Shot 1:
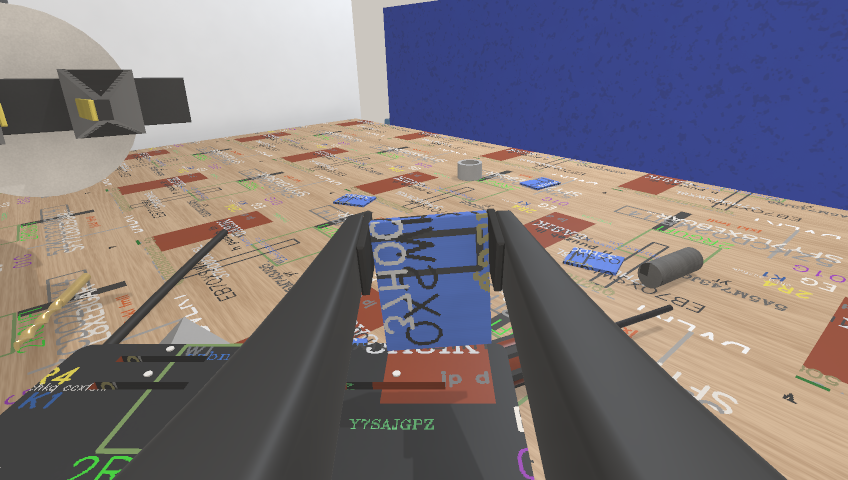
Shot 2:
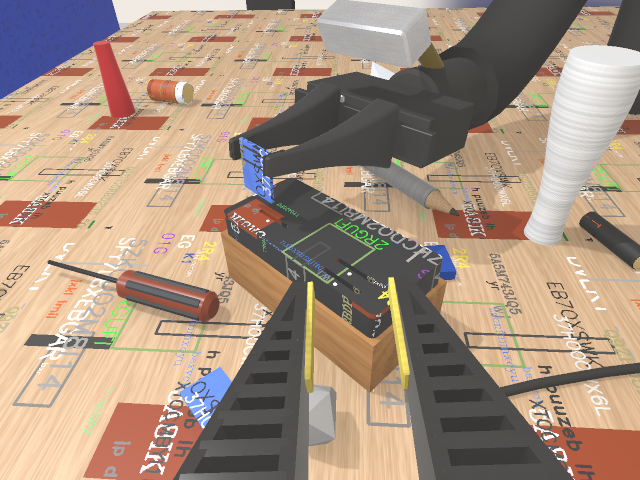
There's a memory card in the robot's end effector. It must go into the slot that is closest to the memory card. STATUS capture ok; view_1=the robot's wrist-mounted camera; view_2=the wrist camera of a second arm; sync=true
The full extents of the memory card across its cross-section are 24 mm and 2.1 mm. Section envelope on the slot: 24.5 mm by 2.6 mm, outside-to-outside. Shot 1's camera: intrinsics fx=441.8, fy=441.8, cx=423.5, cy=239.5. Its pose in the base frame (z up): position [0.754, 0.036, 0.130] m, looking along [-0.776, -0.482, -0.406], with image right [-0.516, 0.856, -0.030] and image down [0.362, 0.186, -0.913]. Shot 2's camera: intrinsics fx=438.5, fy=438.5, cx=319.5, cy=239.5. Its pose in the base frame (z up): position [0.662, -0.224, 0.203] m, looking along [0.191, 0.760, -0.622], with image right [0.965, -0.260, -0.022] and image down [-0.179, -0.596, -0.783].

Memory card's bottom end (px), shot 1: [439, 345]
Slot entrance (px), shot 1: [395, 385]
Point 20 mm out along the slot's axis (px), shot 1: [390, 316]
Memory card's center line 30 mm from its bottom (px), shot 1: [428, 225]
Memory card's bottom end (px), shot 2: [259, 194]
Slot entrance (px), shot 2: [273, 218]
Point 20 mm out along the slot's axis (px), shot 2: [270, 189]
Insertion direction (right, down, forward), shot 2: [0.02, 0.78, 0.62]
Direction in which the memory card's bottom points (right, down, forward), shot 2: [-0.02, 0.76, 0.65]
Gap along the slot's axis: 11.8 mm
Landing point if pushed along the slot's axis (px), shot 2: [261, 211]
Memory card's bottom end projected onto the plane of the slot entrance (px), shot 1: [440, 384]

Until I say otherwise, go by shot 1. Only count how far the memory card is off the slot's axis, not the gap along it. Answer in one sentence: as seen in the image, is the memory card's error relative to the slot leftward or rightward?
Its error is rightward.

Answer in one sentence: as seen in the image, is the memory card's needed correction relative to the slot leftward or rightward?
Its needed correction is leftward.

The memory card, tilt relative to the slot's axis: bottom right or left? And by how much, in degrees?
Right, 3°

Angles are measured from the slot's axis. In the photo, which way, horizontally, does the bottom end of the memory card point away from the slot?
Right

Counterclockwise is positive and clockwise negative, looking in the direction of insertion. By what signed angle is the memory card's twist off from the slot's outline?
+2°

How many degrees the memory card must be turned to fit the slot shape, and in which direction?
2° clockwise

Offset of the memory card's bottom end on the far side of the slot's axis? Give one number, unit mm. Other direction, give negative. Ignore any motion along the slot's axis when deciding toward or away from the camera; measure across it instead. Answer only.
-0.6

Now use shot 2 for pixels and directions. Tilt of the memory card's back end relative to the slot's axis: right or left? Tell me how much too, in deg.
Right, 2°

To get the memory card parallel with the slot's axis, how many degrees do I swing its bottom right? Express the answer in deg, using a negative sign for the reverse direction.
2

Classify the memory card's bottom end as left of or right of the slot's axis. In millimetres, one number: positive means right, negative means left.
-6.5

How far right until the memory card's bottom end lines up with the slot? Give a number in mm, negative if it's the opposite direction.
6.5
